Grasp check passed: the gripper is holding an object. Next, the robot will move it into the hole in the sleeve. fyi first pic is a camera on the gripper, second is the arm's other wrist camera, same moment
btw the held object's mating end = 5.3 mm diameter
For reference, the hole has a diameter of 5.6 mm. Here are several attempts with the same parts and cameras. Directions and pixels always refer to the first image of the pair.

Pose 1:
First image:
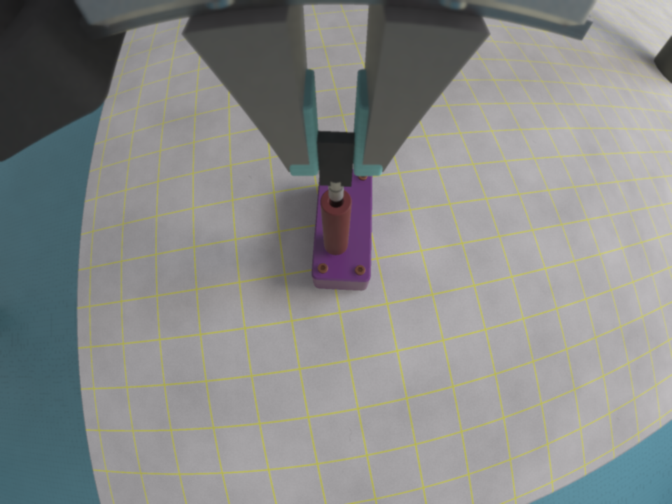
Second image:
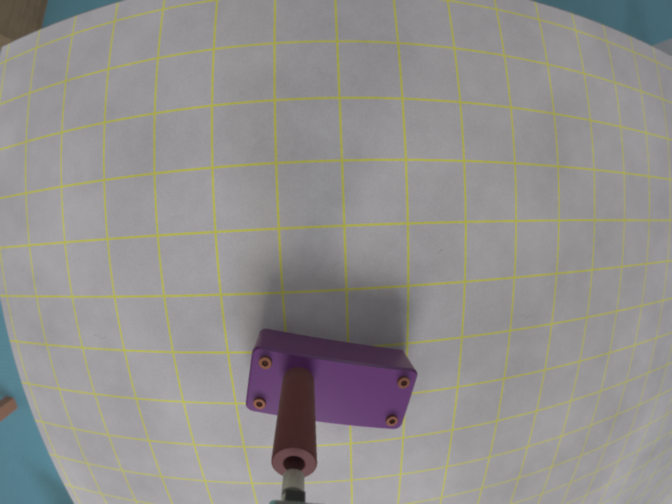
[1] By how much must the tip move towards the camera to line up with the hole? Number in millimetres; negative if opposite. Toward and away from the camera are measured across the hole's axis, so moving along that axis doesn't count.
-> 0.0
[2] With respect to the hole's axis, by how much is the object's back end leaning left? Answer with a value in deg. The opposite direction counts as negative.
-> 0
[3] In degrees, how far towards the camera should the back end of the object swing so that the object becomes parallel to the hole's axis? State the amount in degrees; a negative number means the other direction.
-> 0

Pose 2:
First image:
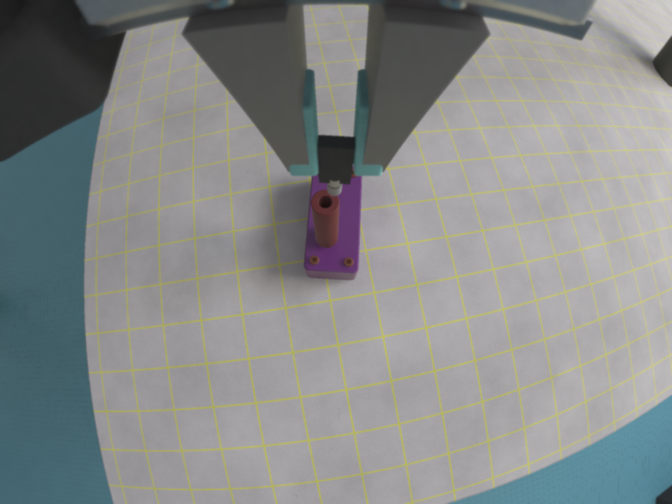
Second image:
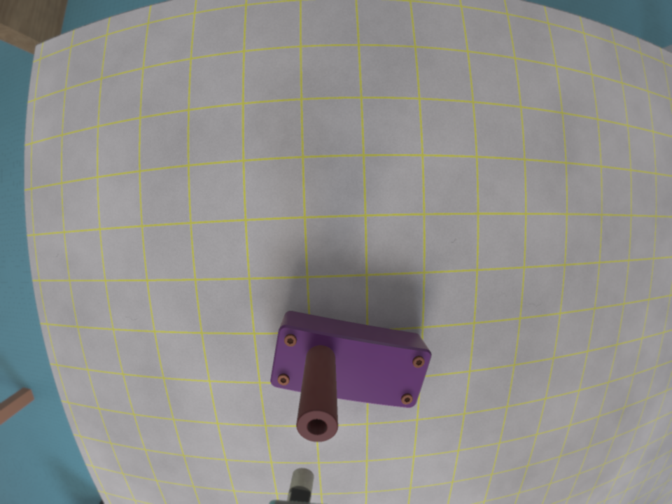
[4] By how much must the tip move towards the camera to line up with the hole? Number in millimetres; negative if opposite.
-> -2.6
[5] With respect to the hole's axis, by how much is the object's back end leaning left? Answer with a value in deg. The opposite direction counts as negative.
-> -1
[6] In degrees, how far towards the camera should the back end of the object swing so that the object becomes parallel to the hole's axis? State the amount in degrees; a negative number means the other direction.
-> -3

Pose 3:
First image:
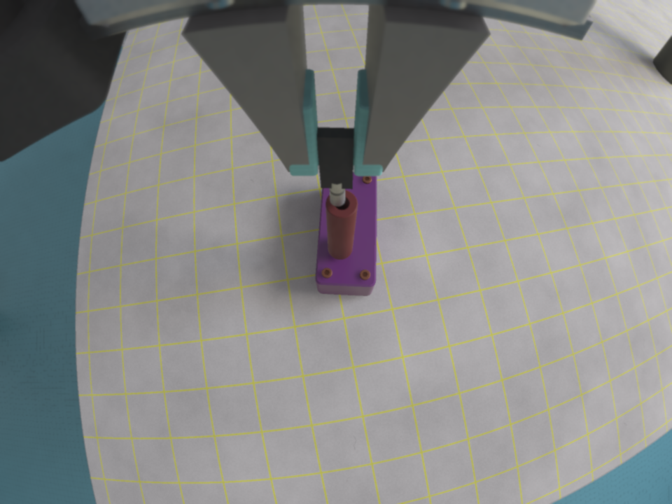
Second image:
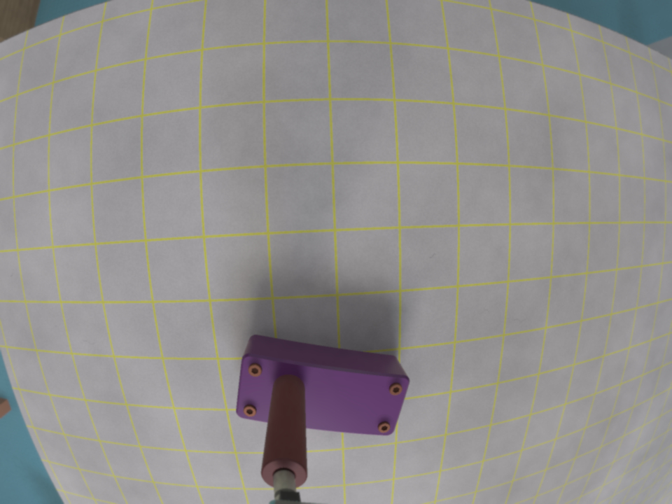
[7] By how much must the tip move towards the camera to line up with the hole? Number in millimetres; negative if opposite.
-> -0.2
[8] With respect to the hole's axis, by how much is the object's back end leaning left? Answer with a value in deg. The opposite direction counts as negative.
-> +1
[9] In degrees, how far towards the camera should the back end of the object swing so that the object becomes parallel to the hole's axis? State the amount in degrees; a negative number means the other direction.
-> +5
